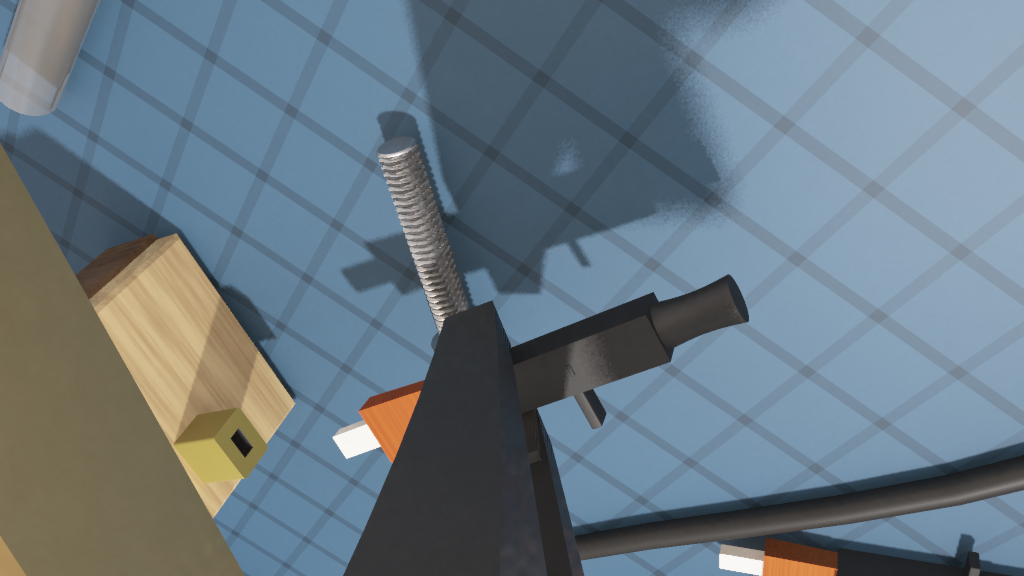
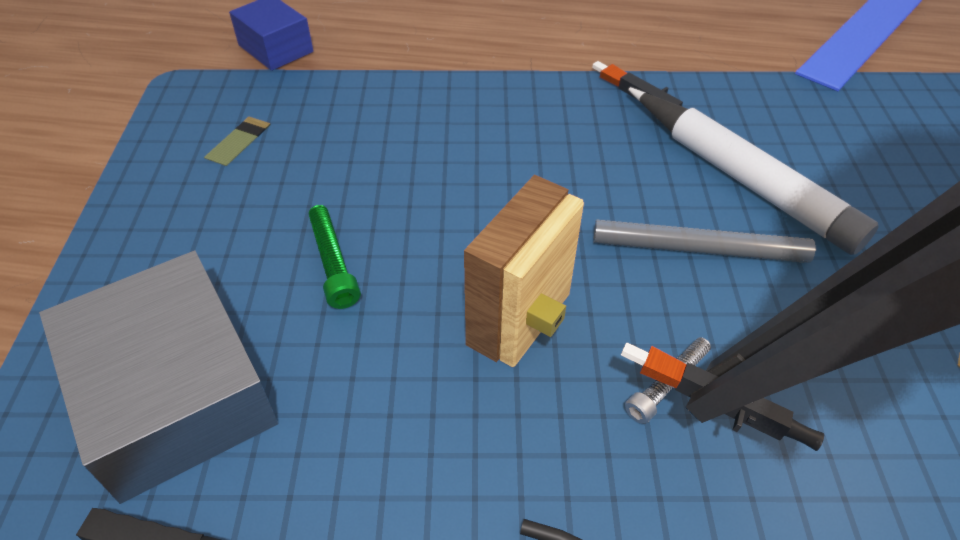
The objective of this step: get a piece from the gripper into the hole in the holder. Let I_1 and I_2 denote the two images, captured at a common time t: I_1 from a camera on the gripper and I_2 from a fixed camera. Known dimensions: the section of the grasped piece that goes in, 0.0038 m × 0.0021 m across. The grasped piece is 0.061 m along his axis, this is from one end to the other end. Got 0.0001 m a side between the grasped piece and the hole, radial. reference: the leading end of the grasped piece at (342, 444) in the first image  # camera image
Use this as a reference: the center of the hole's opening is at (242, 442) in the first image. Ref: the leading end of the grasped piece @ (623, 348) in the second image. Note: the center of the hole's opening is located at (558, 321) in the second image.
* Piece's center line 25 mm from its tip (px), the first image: (484, 391)
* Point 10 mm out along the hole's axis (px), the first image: (288, 435)
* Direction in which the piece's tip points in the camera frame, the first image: [-0.83, 0.36, 0.44]
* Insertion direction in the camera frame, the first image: [-0.86, 0.19, 0.48]
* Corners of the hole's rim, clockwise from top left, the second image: (561, 315), (561, 319), (554, 327), (555, 323)
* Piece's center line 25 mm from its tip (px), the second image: (701, 385)
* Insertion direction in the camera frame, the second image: [-0.83, -0.42, 0.36]
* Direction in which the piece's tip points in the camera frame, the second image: [-0.89, -0.42, 0.20]
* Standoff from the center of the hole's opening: 23 mm
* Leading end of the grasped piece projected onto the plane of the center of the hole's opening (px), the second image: (558, 315)
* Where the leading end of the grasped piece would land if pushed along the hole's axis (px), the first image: (231, 459)
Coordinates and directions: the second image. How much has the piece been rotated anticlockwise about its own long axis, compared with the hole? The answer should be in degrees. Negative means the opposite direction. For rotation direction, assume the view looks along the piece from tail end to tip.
-10
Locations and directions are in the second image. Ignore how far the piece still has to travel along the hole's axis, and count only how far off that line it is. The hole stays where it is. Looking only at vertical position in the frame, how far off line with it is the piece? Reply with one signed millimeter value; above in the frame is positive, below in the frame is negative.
+2 mm
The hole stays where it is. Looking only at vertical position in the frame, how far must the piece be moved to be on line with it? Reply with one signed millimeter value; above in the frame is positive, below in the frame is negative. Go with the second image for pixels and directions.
-2 mm
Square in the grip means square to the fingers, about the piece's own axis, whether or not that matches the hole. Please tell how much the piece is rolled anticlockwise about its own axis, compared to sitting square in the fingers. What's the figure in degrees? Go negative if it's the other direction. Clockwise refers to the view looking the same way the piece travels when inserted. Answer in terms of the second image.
0
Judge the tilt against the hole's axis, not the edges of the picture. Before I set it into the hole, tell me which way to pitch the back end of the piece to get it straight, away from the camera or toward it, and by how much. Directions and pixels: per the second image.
Toward the camera by 10°
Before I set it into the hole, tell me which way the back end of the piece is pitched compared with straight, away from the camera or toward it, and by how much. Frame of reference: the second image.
Away from the camera by 10°
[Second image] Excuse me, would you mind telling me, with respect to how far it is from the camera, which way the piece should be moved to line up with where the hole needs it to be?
Farther from the camera
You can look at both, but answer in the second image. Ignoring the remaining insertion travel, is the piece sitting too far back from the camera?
No.
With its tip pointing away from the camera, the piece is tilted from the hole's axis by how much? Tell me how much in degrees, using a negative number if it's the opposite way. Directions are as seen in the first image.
-1
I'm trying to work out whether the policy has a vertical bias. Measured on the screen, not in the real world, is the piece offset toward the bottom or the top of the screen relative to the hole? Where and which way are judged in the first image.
Bottom
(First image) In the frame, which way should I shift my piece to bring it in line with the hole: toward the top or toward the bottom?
top
